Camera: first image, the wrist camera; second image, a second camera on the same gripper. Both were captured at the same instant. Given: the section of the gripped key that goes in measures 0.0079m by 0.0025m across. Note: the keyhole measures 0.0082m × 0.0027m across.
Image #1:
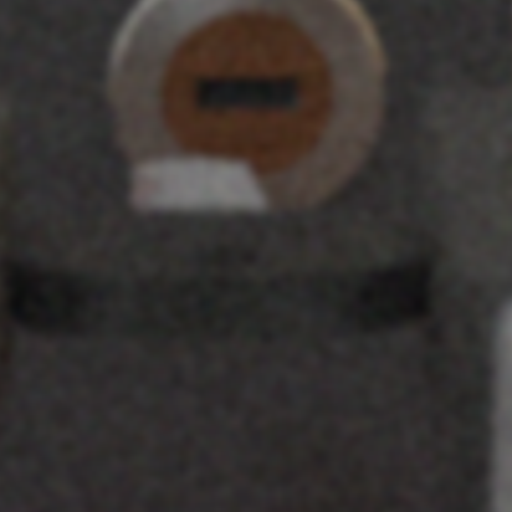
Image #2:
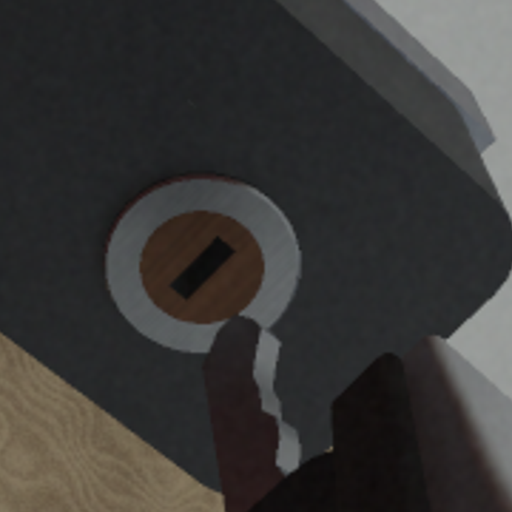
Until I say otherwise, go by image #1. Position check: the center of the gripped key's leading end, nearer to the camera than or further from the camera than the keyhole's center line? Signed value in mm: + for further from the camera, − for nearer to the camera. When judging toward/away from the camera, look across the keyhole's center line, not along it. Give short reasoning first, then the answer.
Image #1: leading end at (186, 177), keyhole at (247, 93)
Image #2: leading end at (235, 328), keyhole at (202, 268)
Let g be the gap along the axis, d the offset away from image #1's camera, and s the offset to the right in image #1
s ≈ -5.0 mm
In image #1 it looks 5.4 mm out along the axis: 0.27 g + 0.96 d + 0.04 s = 5.4
In image #2 it looks 5.8 mm out along the axis: 0.42 g - 0.55 d + 0.72 s = 5.8
Solving: g = 21.9 mm, d = -0.3 mm
So: -0.3
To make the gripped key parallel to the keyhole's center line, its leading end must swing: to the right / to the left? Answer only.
Right
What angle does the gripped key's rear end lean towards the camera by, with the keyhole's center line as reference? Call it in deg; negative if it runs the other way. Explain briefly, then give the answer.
If it were straight, the gripped key would be seen about 17° from end-on
It's seen about 8° from end-on
Its rear end leans 17 - 8 = 9° nearer to the camera, so its leading end points further from the camera
So: 9
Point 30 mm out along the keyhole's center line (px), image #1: (260, 214)
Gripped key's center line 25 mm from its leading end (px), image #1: (204, 232)
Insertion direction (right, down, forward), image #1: [-0.03, -0.11, 0.99]
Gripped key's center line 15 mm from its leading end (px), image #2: (254, 424)
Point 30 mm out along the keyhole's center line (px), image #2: (200, 402)
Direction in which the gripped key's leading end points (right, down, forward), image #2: [-0.14, -0.53, 0.83]
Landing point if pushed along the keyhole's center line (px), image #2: (232, 238)
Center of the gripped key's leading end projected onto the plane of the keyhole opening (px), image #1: (184, 93)
